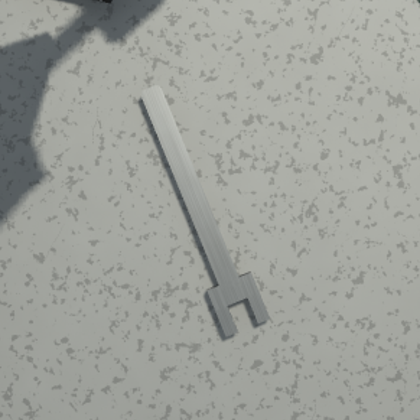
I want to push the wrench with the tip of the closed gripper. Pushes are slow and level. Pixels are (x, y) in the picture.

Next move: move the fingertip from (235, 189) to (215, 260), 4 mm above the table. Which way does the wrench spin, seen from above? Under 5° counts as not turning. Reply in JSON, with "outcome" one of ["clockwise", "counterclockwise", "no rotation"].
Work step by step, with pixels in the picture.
In the picture, it goes mostly down.
The center of mass is at (203, 218).
The push's line passes right of the center of mass.
Pushing down, right of the center of mass, turns it clockwise.
Answer: {"outcome": "clockwise"}
